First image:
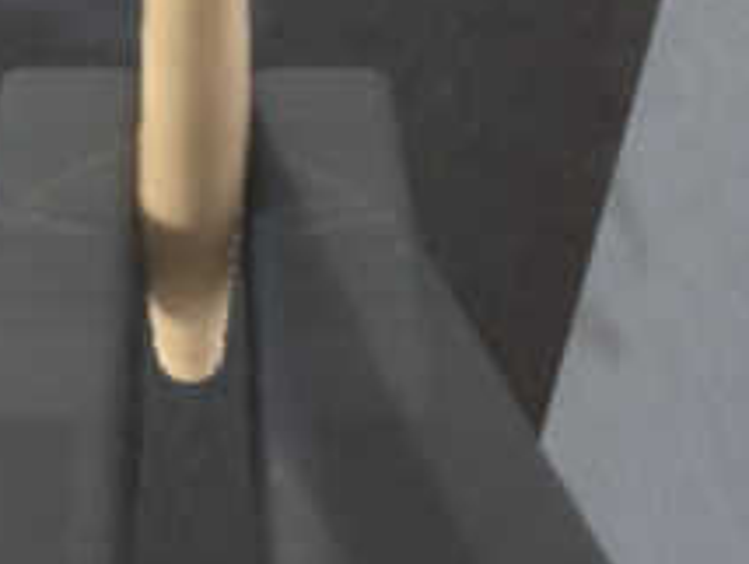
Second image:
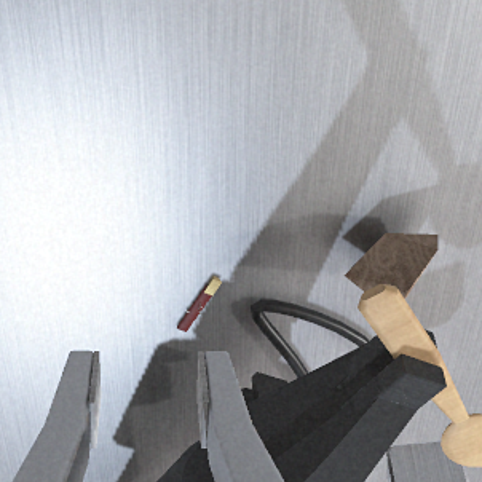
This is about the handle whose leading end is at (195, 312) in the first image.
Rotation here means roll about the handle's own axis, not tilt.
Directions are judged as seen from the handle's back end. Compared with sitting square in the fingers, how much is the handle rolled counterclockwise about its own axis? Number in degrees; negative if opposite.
-7

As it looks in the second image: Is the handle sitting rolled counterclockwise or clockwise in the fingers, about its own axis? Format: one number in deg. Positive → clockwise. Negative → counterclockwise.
-7
